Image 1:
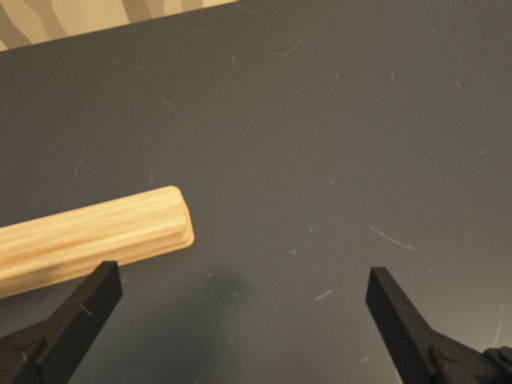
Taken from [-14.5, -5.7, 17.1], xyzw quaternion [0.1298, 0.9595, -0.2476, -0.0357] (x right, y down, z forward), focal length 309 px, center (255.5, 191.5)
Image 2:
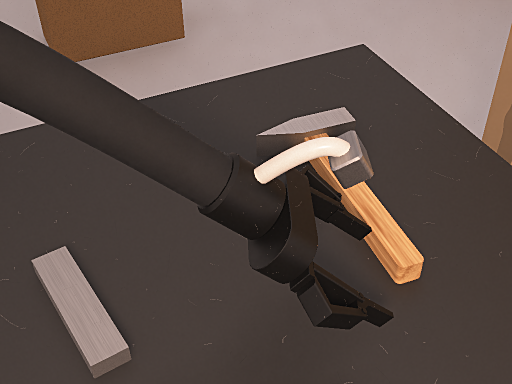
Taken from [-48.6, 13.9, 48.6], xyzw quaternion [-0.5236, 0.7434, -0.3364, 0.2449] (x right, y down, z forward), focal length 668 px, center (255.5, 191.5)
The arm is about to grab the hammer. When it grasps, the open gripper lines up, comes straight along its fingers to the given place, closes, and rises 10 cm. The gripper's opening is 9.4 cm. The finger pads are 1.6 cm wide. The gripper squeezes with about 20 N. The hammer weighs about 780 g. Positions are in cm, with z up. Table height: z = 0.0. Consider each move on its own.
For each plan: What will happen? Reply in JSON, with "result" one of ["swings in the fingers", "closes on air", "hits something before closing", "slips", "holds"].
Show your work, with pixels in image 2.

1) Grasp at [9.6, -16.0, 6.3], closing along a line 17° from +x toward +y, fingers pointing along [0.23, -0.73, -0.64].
Open fingertips: [311, 83] and [366, 119]
Their height above the table: 6.3 cm
Way in: clear.
Between the pads: nothing. They close 3.4 cm to the side of it.
Answer: {"result": "closes on air"}

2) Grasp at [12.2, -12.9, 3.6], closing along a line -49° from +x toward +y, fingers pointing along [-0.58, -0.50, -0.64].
Open fingertips: [284, 134] and [320, 95]
Their height above the table: 3.6 cm
Way in: clear.
The fingers overlap it by 0.2 cm from their tips.
They meet a corner or a slope.
That's too steep for friction to hold.
Answer: {"result": "slips"}
